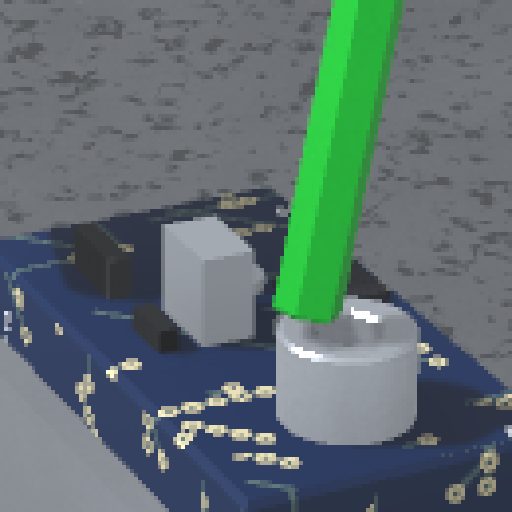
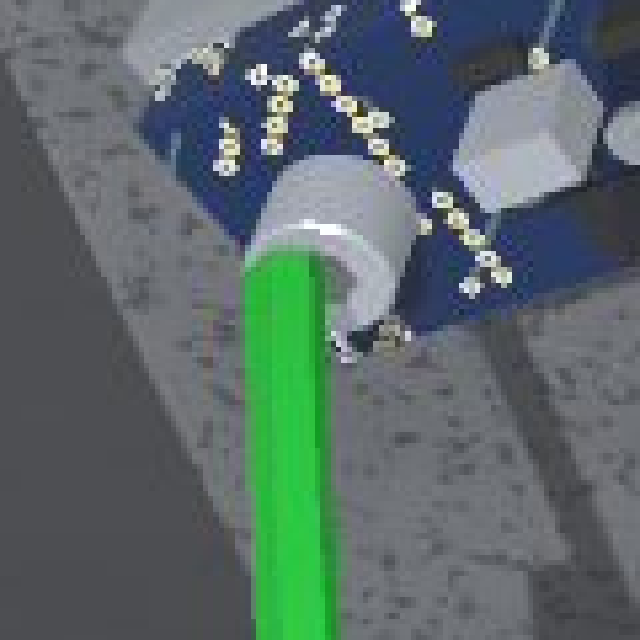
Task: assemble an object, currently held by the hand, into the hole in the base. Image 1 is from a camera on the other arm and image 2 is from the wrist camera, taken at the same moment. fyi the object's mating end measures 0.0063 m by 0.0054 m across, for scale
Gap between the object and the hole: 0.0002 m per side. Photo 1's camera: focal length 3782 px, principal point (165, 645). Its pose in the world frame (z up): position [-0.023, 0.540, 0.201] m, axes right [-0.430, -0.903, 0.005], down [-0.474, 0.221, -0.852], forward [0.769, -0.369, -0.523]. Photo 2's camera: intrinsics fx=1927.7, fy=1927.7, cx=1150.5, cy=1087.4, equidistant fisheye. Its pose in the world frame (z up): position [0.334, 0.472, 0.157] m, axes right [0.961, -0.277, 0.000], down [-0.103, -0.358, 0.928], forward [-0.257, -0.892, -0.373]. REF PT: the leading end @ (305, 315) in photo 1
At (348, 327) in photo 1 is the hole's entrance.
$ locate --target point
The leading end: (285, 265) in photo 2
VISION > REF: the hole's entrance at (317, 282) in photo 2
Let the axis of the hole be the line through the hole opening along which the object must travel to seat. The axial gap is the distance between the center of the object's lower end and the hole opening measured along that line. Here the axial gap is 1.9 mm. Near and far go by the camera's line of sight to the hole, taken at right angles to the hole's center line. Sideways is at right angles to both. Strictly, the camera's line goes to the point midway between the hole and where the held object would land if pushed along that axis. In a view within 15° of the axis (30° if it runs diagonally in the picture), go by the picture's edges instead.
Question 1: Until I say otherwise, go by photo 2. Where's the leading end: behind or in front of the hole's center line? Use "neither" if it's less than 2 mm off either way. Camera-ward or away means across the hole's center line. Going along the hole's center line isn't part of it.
In front
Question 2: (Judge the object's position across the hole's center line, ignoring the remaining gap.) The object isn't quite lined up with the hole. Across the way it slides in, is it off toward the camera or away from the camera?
toward
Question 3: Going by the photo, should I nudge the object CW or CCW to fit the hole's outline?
Nudge it 16° CCW.
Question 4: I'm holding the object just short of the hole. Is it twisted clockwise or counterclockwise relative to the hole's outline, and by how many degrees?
Clockwise, 16 degrees.
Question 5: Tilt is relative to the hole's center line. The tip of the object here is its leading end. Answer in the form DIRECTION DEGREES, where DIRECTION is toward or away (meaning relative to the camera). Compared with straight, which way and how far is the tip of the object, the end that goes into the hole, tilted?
toward 4
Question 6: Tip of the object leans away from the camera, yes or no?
No
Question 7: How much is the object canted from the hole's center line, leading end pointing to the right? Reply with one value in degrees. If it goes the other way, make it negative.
-17
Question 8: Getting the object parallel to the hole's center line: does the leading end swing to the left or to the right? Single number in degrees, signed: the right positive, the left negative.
17
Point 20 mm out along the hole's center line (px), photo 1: (355, 120)
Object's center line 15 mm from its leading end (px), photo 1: (338, 150)
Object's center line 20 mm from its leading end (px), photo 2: (290, 482)
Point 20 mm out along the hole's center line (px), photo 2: (253, 474)
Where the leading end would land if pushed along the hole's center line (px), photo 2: (291, 248)
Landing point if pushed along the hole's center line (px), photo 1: (305, 335)
